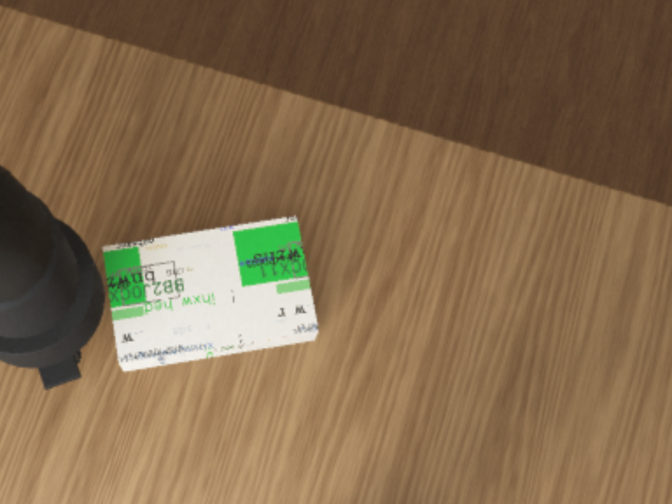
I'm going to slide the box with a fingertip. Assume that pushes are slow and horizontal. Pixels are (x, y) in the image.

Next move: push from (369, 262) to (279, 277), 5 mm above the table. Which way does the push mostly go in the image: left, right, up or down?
left

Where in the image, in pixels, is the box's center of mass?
(210, 293)

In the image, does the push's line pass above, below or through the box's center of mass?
Through it

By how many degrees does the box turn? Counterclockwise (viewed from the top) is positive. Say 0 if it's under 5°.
0
